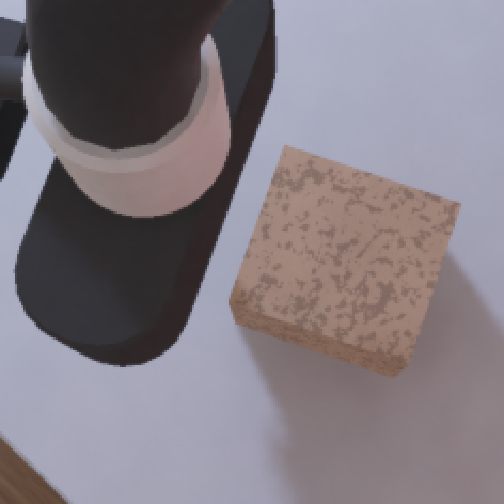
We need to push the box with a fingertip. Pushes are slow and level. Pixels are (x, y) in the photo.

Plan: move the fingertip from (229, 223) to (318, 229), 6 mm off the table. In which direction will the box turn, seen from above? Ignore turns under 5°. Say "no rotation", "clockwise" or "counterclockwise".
clockwise
